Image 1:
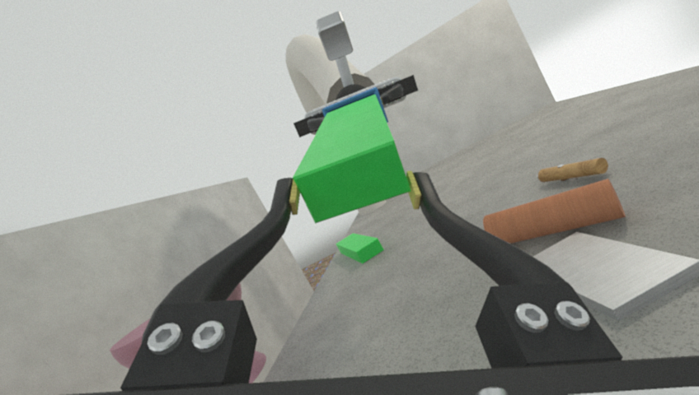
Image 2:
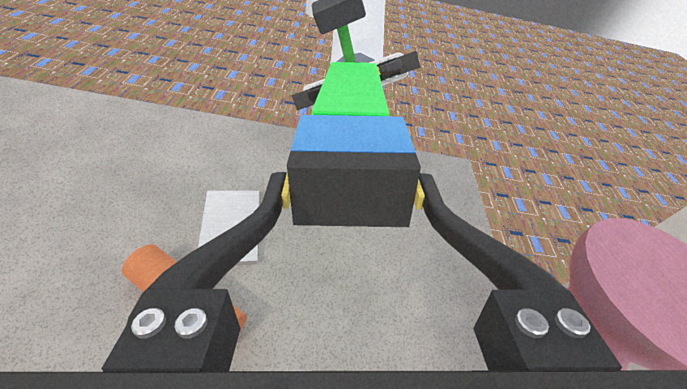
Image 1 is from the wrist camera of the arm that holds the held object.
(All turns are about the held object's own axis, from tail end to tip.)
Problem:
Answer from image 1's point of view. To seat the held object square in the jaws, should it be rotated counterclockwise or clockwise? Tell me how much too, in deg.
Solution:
Clockwise, 20 degrees
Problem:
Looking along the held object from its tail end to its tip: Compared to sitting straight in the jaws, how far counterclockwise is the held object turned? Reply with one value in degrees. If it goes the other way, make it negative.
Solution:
20
